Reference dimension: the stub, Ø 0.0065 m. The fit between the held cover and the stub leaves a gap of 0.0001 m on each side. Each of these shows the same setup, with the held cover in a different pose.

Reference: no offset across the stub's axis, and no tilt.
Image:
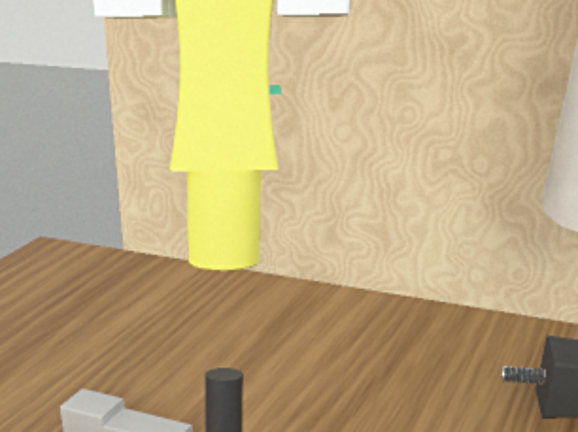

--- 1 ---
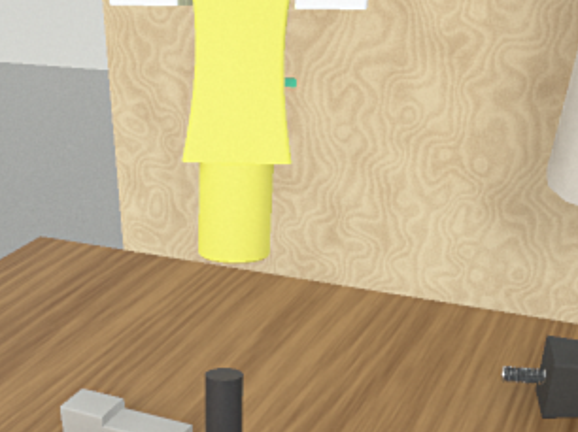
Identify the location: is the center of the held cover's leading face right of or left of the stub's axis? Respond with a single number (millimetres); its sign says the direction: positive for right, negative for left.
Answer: 1.6
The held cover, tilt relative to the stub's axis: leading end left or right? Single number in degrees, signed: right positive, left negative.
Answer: -1.2
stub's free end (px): (224, 374)
